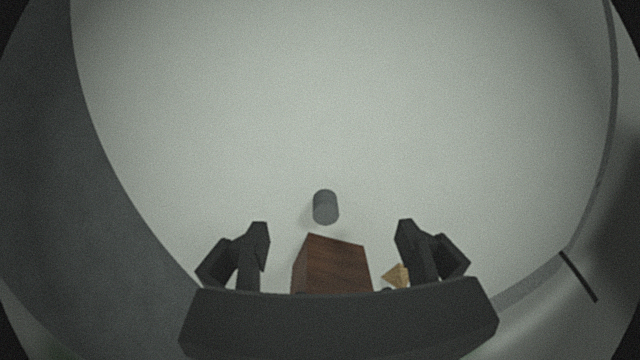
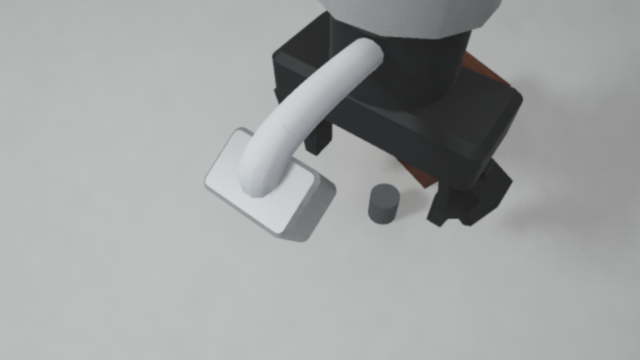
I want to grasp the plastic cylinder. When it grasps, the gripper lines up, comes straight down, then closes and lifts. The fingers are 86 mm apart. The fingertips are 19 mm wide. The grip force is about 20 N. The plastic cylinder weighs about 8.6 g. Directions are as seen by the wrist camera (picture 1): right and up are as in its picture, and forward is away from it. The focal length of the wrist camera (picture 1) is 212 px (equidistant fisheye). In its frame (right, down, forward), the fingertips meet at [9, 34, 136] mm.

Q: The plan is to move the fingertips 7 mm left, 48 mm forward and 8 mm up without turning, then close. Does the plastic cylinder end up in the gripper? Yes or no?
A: Yes
